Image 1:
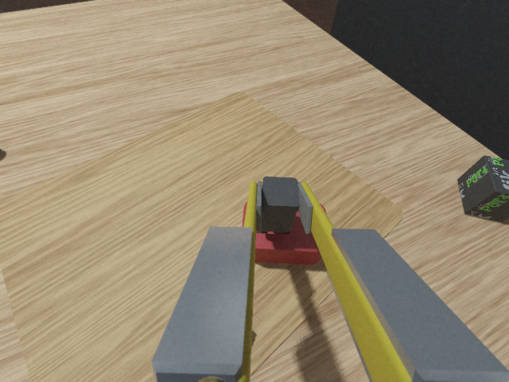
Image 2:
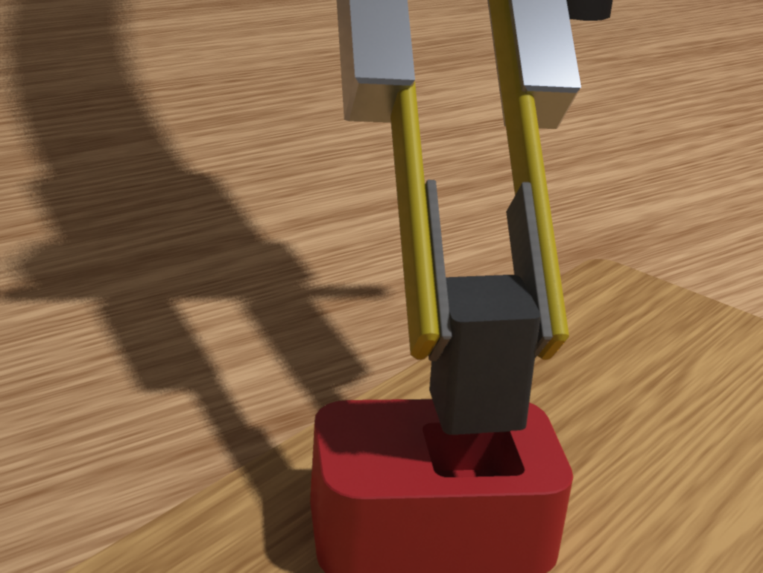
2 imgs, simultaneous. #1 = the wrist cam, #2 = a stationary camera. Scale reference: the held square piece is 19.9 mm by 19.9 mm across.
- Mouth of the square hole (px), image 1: [274, 219]
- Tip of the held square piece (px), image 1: [274, 218]
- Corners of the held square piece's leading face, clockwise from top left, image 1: [259, 204], [288, 206], [290, 232], [259, 231]
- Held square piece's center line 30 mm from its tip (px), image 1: [280, 191]
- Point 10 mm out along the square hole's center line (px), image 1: [275, 212]
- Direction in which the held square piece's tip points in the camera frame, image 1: [-0.05, 0.59, 0.81]
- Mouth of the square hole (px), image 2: [472, 448]
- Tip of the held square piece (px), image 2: [476, 407]
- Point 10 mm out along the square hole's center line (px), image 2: [477, 413]
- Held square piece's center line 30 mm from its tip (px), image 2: [487, 298]
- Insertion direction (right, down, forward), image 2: [-0.07, 0.88, 0.47]
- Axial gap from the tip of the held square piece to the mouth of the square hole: 9 mm
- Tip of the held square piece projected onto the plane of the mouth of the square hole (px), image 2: [472, 439]
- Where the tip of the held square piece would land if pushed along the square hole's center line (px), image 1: [273, 224]
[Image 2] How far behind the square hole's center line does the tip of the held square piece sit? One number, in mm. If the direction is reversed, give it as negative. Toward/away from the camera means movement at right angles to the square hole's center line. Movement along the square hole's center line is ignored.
+4
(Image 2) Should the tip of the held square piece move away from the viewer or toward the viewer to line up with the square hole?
Toward
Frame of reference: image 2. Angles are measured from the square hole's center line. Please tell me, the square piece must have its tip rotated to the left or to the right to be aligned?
To the left.
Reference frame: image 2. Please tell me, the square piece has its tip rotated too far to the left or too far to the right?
Too far to the right.
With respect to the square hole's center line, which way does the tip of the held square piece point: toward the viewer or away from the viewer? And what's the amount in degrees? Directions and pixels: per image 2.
Away, 2°
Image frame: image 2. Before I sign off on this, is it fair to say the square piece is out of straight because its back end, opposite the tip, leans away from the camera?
No
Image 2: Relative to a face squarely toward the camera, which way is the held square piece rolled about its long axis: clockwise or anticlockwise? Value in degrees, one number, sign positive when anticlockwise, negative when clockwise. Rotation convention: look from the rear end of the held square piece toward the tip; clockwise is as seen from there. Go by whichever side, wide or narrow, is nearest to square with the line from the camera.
+17
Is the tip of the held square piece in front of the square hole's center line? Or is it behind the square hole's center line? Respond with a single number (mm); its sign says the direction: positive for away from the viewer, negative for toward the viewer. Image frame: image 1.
-4
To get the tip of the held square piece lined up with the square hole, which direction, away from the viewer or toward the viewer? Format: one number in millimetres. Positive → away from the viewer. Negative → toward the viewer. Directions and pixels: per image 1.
+4
